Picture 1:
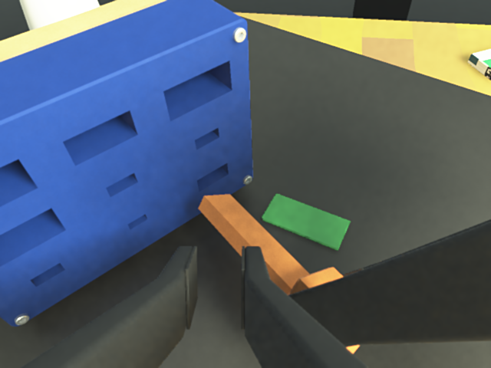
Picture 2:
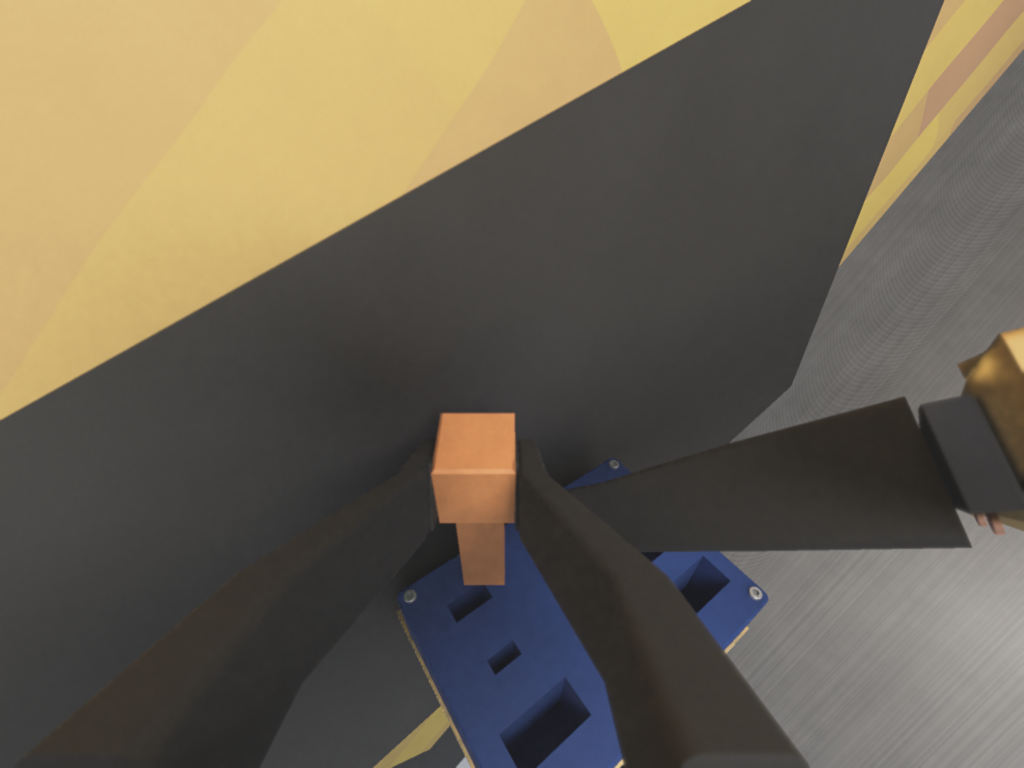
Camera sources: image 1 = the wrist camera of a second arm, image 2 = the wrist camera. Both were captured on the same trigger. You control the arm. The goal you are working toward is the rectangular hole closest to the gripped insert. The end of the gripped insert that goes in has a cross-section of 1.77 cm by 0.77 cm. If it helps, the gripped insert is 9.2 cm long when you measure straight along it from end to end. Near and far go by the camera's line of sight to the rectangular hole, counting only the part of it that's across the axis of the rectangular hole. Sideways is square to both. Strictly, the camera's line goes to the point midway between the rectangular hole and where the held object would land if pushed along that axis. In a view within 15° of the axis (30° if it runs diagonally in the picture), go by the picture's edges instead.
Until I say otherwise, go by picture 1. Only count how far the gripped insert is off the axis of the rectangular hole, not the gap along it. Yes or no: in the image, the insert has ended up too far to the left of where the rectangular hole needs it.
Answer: Yes
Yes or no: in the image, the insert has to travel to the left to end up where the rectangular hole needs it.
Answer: No
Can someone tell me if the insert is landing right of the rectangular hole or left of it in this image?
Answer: It's landing left of it.
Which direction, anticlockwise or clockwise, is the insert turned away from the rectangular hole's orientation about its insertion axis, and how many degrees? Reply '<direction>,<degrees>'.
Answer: clockwise,35
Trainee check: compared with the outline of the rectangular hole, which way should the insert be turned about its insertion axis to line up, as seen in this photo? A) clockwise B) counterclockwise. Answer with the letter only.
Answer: B
